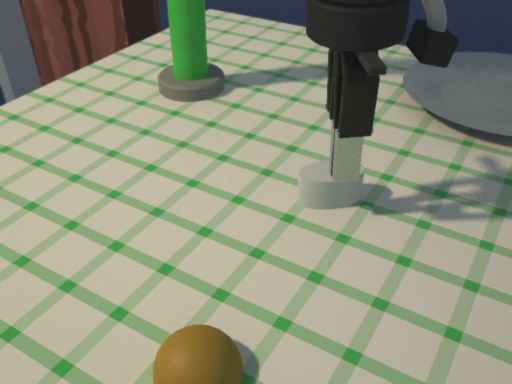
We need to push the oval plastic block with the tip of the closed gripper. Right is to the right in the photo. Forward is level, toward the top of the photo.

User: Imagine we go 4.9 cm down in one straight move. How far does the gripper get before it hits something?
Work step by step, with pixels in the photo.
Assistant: Path of the gripper's tip: (343, 175) to (338, 218)
Height above the table: 4.2 cm to -0.7 cm
After 1.0 cm, a finger hits the oval plastic block at (329, 182).
Answer: About 1.0 cm
